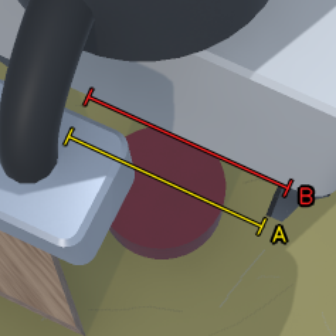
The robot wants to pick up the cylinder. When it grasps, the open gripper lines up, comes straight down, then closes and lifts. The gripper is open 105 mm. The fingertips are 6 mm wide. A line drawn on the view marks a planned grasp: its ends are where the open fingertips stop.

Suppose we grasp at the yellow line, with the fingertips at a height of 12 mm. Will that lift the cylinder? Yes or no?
Yes
